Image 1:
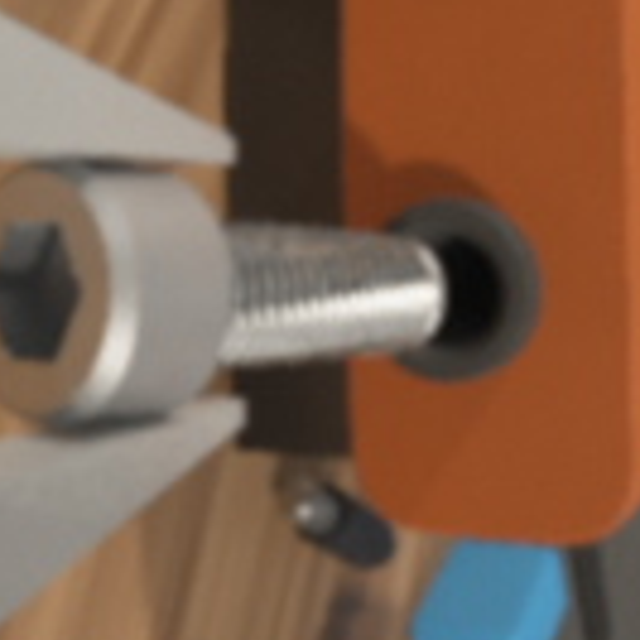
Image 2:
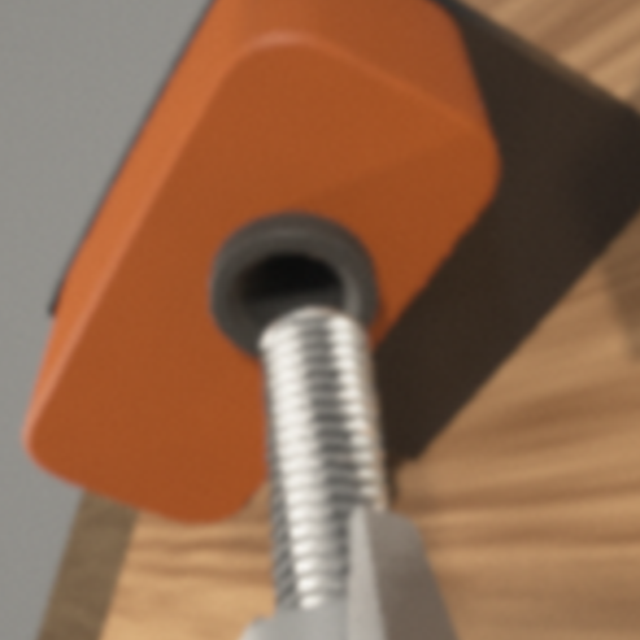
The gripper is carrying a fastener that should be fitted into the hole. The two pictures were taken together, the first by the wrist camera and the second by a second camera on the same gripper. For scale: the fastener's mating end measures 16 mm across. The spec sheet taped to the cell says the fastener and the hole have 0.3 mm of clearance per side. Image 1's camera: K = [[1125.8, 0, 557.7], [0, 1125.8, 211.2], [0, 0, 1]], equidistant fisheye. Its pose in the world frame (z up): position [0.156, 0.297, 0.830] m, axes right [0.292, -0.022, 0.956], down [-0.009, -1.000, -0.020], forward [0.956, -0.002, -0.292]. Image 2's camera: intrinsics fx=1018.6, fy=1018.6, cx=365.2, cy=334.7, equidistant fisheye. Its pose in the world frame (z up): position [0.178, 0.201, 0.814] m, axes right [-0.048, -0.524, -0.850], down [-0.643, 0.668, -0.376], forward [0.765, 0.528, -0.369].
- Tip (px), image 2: (315, 343)
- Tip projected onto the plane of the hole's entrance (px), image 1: (415, 290)
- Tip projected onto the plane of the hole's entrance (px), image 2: (314, 313)
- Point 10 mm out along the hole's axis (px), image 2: (292, 345)
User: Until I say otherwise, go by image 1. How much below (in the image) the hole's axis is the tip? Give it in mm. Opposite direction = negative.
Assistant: -0.9
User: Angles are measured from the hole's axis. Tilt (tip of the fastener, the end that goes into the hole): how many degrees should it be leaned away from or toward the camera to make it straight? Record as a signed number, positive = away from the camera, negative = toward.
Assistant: 5°
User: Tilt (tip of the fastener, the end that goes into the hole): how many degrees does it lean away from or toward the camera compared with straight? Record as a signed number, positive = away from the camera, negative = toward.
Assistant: -5°
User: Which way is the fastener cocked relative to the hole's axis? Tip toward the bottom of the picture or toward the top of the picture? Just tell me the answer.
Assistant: Down
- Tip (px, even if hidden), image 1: (394, 294)
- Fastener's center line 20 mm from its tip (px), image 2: (324, 451)
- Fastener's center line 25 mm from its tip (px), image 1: (283, 294)
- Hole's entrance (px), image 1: (440, 291)
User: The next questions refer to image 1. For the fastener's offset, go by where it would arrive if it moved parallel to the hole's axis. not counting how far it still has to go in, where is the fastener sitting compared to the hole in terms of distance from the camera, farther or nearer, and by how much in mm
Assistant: farther, 3.7 mm
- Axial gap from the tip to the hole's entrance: 7.1 mm
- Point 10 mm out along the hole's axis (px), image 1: (411, 297)
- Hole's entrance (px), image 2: (293, 302)
